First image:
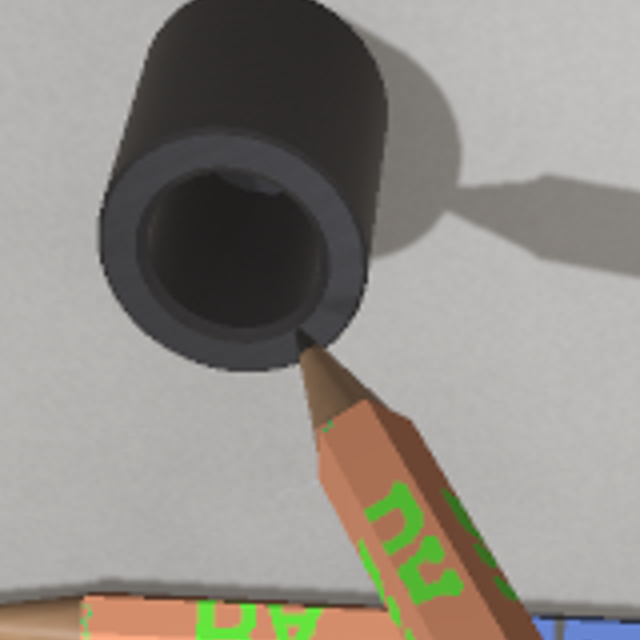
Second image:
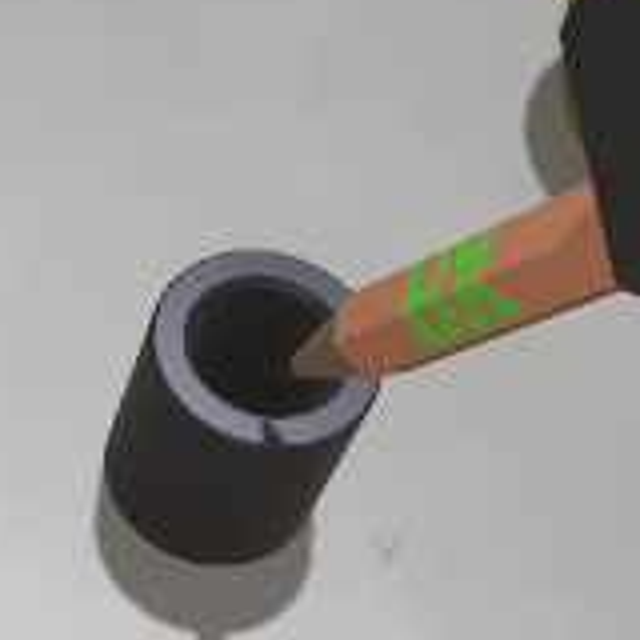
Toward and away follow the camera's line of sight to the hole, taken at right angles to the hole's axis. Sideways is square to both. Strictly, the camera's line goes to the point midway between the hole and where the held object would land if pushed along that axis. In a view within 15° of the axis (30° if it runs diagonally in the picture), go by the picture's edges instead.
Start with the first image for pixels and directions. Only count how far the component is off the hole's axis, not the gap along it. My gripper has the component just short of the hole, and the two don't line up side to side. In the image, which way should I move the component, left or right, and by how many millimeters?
Left, 6 mm

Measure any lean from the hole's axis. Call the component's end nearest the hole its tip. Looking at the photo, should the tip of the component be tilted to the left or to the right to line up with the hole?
To the right.

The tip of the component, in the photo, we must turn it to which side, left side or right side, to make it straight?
right

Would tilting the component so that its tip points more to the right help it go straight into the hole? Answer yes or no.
yes

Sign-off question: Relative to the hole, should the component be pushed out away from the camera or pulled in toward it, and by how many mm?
In toward the camera, 1 mm

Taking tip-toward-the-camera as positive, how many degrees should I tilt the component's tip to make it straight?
8 degrees

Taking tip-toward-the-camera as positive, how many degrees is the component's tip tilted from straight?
-8 degrees
